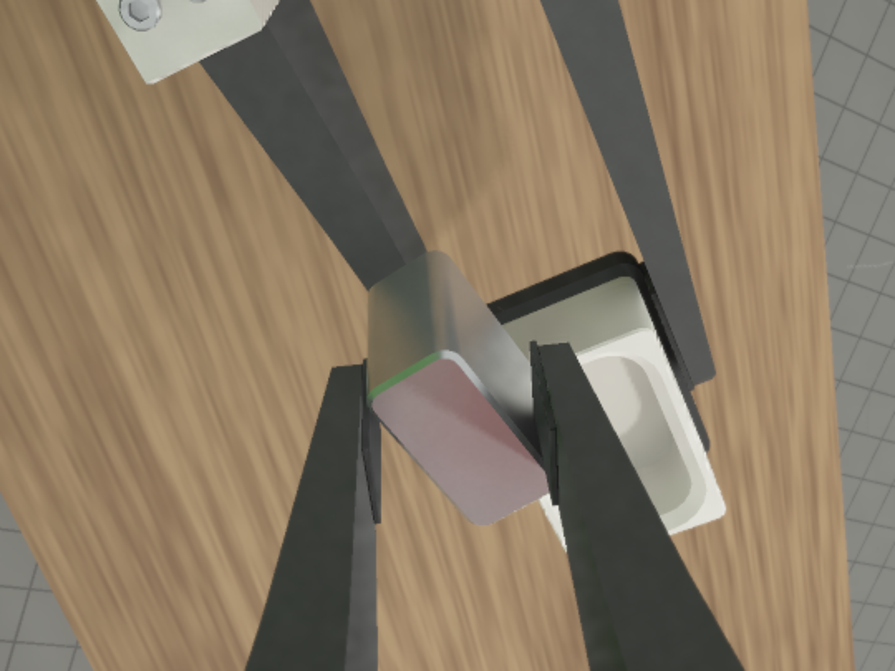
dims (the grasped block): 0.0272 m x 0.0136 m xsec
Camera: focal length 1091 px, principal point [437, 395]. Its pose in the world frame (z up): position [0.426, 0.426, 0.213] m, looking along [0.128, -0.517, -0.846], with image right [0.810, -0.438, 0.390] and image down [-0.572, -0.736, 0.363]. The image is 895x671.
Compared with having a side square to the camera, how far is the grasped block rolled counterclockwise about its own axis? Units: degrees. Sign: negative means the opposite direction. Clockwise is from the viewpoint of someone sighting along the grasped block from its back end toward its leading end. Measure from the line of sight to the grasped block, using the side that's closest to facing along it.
28
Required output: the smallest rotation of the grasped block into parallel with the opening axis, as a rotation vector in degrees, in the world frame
[-1, -1, 0]
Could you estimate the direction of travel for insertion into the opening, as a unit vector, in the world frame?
[0.41, 0.00, -0.91]
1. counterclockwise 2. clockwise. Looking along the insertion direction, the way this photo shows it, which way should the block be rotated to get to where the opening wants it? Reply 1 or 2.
2
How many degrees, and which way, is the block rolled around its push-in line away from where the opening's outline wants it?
9° counterclockwise.
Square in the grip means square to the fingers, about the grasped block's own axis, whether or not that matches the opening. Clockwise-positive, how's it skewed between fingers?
-29°
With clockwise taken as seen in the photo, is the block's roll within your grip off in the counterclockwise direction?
Yes
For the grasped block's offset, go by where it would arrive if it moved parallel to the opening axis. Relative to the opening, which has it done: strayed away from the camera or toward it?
toward
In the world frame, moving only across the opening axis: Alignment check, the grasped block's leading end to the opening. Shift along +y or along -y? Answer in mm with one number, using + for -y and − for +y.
33
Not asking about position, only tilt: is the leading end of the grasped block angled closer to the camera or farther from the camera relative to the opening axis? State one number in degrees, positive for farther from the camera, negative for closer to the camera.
-1
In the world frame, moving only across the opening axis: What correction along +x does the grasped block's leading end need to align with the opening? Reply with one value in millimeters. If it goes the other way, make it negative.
11
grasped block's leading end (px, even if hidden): [452, 333]
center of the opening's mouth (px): [609, 457]
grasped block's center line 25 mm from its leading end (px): [463, 435]
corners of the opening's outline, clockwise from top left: [508, 401], [636, 351], [703, 508], [586, 550]
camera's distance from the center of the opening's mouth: 17.7 cm
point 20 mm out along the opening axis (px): [631, 541]
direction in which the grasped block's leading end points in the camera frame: [-0.05, -0.57, 0.82]
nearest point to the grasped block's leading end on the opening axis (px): [610, 458]
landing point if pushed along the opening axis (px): [452, 331]
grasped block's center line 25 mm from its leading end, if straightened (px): [459, 434]
